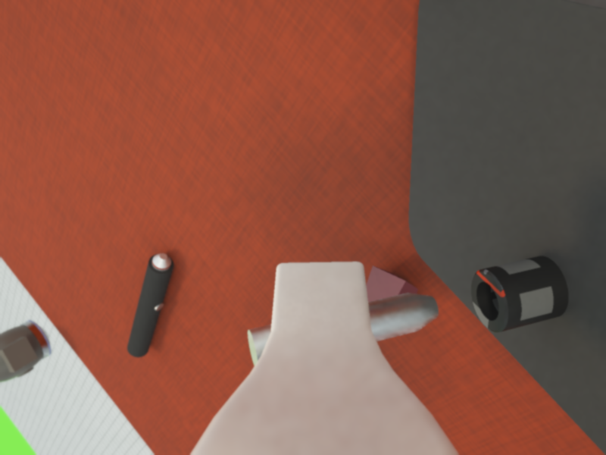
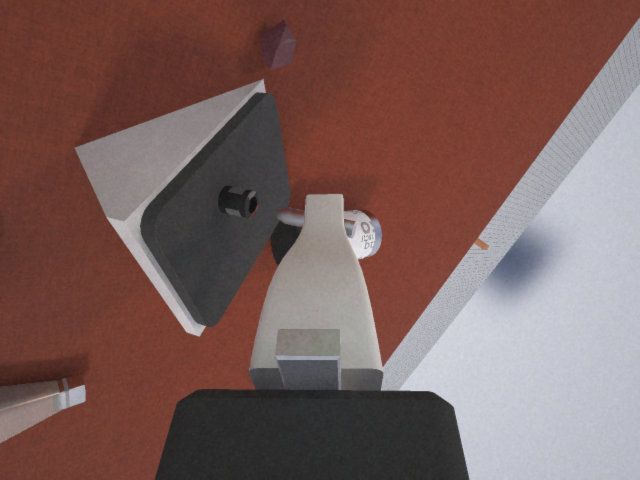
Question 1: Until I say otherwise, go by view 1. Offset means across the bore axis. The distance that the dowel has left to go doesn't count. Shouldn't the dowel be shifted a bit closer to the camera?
No
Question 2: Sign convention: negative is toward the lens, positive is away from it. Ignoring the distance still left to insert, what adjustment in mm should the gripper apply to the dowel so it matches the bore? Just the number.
1.3
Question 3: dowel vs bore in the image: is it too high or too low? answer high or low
high
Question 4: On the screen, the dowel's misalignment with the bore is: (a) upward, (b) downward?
(a) upward
